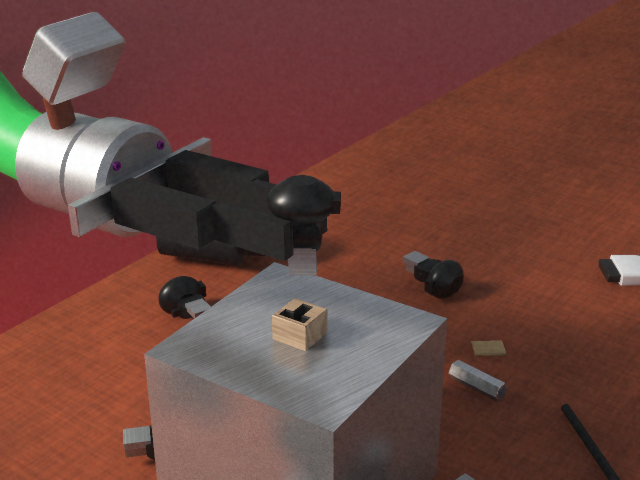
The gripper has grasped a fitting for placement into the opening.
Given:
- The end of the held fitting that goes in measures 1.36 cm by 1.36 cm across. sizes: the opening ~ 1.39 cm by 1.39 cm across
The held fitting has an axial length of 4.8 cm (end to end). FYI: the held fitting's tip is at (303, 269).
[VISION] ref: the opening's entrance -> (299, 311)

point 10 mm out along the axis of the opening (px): (299, 294)
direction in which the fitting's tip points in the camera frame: [0.02, 0.89, 0.46]
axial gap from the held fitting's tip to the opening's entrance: 23.2 mm
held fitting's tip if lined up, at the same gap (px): (299, 272)
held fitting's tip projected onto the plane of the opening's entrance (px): (304, 308)
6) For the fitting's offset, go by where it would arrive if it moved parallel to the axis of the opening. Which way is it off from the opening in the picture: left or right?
Right
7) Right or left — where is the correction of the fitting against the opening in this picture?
Left
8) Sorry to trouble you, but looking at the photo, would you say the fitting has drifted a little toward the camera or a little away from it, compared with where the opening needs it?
away
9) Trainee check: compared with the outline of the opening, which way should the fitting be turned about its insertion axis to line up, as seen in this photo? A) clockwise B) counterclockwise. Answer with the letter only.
A
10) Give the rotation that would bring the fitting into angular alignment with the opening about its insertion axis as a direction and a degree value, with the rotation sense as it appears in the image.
clockwise 29 deg
